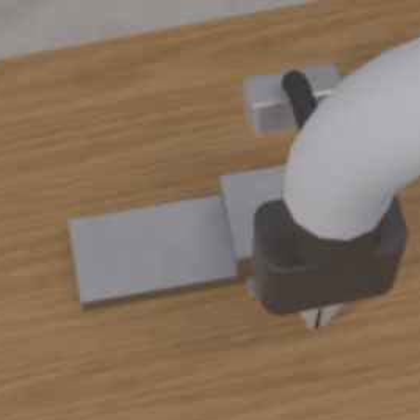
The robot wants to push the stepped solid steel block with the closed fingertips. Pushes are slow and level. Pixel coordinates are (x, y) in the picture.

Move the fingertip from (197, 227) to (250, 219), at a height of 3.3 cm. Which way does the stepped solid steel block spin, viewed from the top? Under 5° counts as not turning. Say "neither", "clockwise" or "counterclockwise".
neither
